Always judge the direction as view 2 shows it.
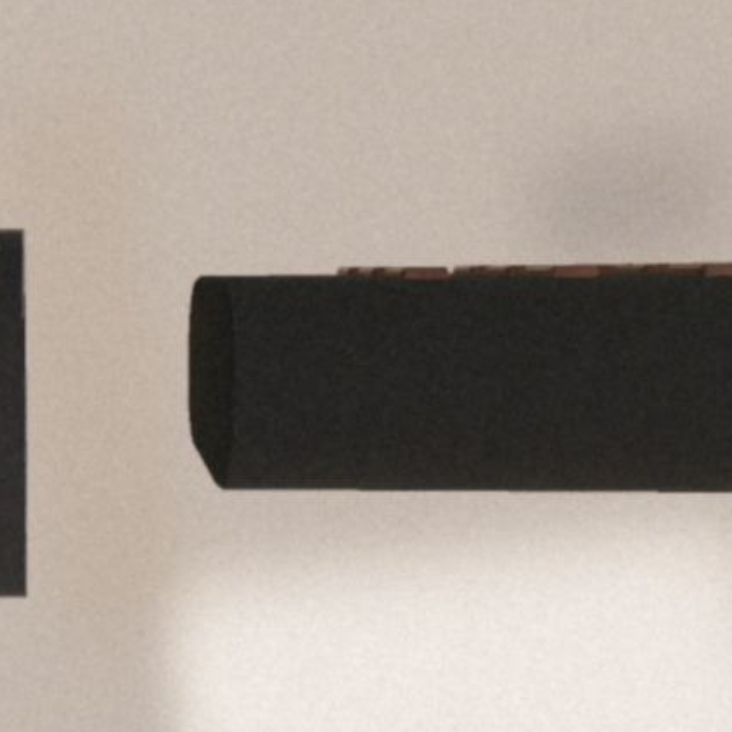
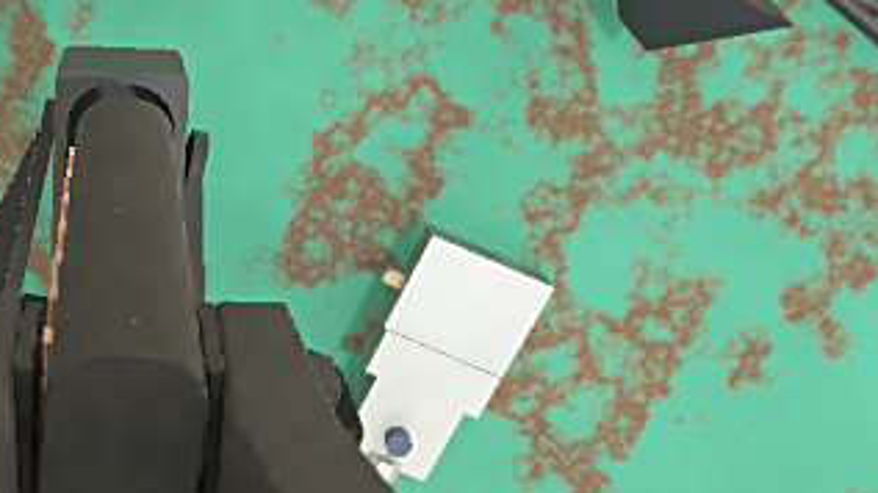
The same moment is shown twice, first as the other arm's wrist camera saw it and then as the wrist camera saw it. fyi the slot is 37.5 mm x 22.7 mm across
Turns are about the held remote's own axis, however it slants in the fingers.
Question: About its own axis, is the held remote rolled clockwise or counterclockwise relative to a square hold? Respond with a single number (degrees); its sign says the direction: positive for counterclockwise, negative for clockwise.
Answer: -5
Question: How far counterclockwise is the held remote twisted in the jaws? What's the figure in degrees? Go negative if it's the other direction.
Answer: -5
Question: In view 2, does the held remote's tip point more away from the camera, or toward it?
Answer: away
